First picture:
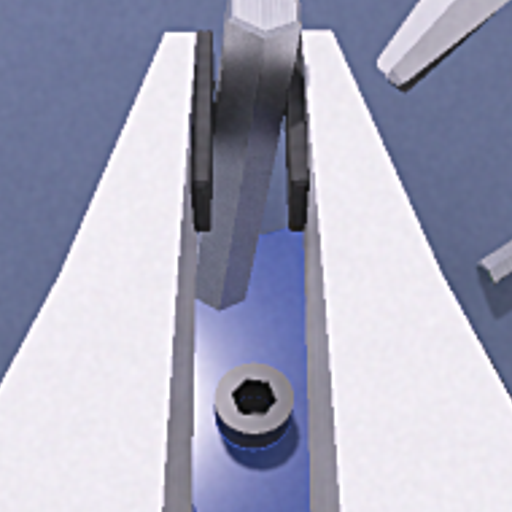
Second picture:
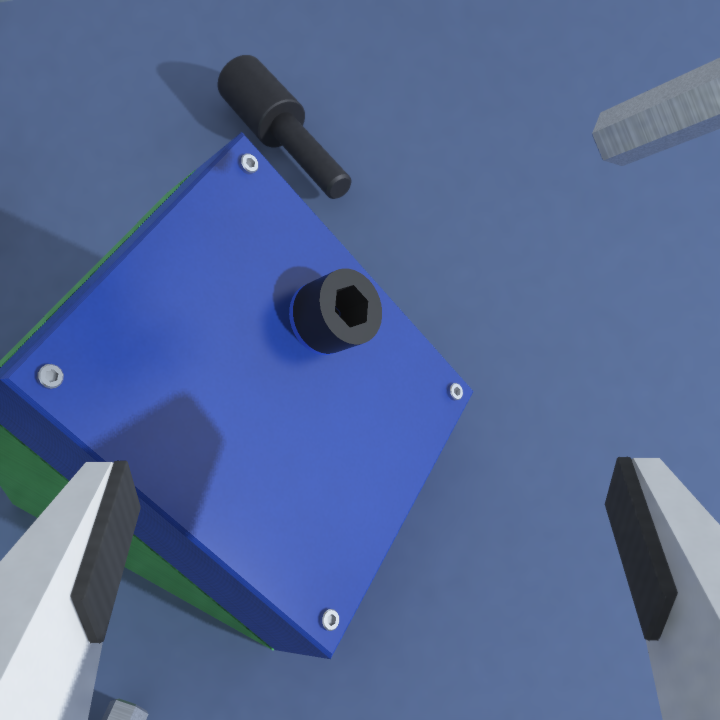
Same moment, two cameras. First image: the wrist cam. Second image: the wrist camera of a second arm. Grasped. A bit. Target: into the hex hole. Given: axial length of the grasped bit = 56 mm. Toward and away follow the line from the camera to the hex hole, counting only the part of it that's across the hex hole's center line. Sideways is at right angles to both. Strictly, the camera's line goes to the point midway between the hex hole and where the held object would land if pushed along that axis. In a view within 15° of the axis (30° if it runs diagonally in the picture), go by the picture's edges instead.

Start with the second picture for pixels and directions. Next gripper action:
Tilt the bit's rear end 2 degrees up in the image and 5 degrees away from the camera, pivoting on its tip. Turn it 20 degrees counterclockwise, as seen from its rear end. Shift the bit 8.4 mm down in the image and 6.0 mm toward the camera. Then guide it straight in.
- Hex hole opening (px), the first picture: (254, 397)
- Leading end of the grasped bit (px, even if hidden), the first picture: (219, 287)
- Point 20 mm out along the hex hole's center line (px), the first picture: (256, 358)
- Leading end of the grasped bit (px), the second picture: (608, 140)
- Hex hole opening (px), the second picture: (351, 306)
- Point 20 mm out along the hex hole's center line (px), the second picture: (415, 280)
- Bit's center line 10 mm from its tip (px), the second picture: (666, 116)
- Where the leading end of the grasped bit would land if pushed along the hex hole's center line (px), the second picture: (355, 260)
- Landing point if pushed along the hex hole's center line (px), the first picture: (221, 432)
